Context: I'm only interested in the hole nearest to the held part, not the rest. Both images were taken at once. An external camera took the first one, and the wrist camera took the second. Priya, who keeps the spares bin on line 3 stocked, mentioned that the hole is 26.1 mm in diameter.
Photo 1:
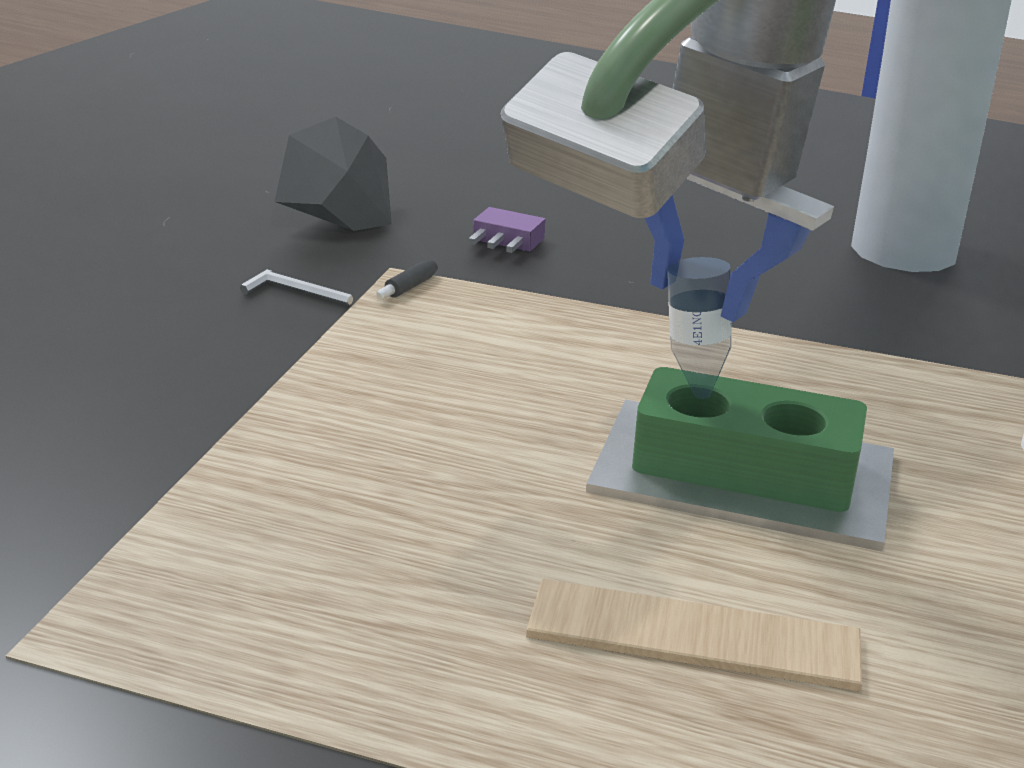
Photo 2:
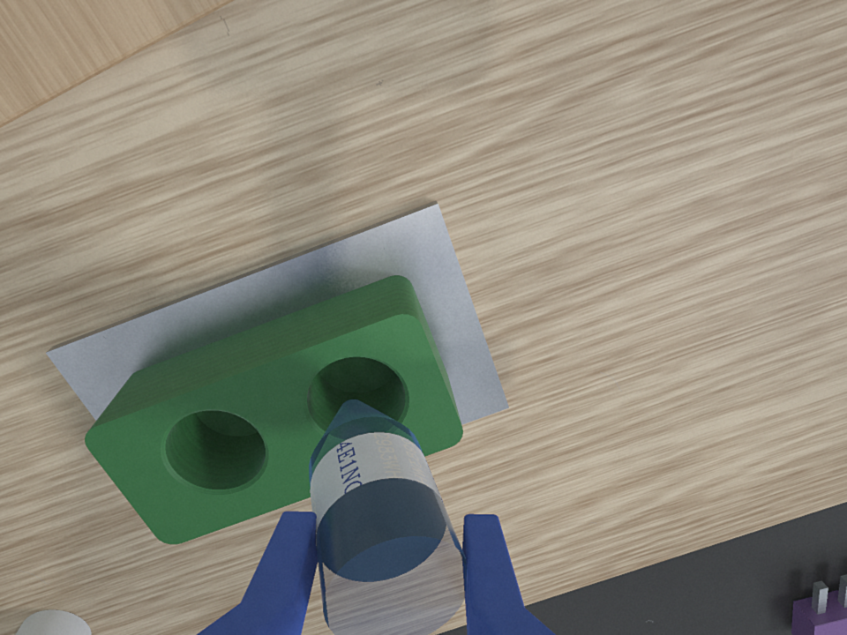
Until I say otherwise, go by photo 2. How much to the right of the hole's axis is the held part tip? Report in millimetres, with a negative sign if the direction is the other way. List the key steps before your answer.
Tip at (352, 409), hole at (356, 402)
Gap along the axis ≈ 2.6 mm
Pushed straight in, it lands at (352, 404)
Its miss has a component of 4.1 px to the left
Scale that way ≈ 3.79 px/mm
Offset = 4.1 / 3.79 = 1.1 mm
So: -1.1
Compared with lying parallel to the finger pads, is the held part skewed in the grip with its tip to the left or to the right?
Left
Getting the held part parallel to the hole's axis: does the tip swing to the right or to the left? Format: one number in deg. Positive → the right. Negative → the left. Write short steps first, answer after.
Tip at (352, 409)
50 mm back along its center line: (389, 558)
If it were straight, that would be at (347, 563)
The difference has a component of 42.3 px to the right
At about 5.56 px/mm, that's 42.3 / 5.56 = 7.6 mm
Its tail end leans asin(7.6 / 50) = 9° that way, so its tip points to the left
So: 9
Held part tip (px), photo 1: (702, 395)
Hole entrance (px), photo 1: (698, 400)
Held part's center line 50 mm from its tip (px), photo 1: (699, 286)
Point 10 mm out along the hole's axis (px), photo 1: (701, 380)
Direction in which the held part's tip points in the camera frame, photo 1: [0.09, 0.91, 0.42]
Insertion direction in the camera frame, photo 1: [-0.03, 0.86, 0.50]
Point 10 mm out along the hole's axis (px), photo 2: (356, 423)
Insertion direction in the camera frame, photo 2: [-0.10, -0.40, 0.91]
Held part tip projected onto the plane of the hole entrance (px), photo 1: (701, 400)
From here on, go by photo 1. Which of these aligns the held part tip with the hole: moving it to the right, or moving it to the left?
Left
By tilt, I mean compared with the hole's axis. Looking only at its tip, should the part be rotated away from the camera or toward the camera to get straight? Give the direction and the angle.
Away from the camera, 4°
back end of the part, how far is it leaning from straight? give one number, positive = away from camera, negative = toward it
+4°
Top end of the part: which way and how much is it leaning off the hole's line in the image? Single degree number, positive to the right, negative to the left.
-8°
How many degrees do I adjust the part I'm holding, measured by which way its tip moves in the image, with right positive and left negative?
-8°
